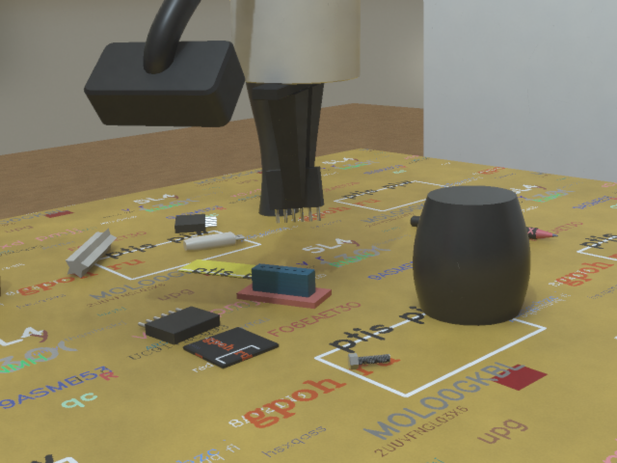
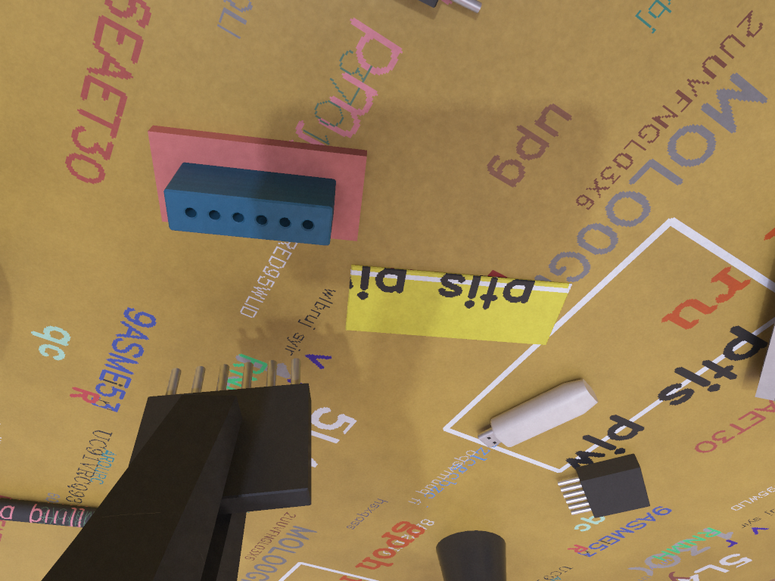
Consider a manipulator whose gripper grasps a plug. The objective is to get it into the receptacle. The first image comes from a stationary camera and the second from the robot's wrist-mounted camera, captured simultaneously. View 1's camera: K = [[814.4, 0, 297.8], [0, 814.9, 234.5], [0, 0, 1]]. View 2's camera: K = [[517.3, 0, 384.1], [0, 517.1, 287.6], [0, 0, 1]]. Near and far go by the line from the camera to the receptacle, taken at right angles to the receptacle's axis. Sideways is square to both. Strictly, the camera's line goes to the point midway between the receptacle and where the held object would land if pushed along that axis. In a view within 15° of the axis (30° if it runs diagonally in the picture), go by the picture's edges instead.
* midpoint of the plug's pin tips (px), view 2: (236, 366)
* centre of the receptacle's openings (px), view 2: (249, 219)
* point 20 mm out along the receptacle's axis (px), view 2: (229, 274)
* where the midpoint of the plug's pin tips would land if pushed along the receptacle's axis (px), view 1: (300, 256)
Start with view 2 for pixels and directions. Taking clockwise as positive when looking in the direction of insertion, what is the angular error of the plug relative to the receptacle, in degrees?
-8°
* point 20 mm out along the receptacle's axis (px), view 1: (281, 234)
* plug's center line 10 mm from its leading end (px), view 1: (296, 204)
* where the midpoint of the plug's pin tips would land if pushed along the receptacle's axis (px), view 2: (254, 302)
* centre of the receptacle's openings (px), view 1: (282, 268)
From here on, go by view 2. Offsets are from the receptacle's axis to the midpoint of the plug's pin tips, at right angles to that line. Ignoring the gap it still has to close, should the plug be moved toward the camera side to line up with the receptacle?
Yes
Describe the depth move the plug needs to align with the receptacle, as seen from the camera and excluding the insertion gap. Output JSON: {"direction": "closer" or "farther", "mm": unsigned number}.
{"direction": "closer", "mm": 22.9}
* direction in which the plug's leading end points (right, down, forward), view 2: [-0.10, -0.67, 0.74]
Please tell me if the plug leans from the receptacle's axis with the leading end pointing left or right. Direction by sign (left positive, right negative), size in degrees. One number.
6
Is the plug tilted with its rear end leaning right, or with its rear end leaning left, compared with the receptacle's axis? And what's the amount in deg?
6 deg right
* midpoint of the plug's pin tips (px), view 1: (298, 221)
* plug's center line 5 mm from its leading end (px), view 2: (234, 384)
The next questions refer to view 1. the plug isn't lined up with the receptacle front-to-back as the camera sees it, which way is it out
back, away from the camera
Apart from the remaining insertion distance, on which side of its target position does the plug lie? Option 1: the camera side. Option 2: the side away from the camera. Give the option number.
2
